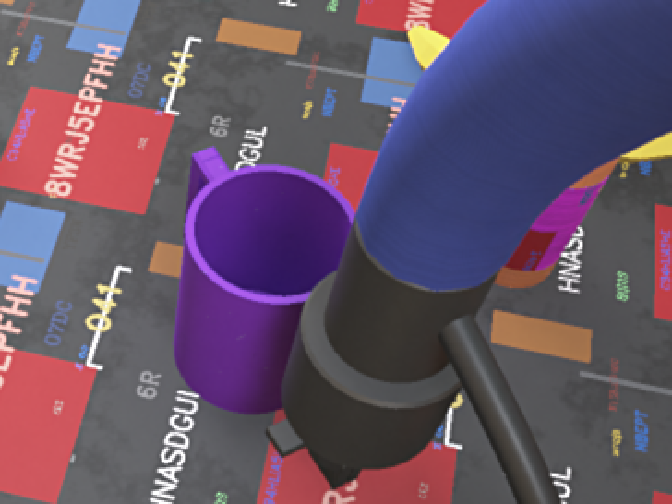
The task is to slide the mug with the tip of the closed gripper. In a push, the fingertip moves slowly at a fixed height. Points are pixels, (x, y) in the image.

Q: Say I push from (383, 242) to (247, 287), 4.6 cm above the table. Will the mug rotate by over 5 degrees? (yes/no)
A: no

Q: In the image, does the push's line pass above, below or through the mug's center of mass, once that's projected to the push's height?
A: Through it

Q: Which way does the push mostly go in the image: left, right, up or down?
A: left
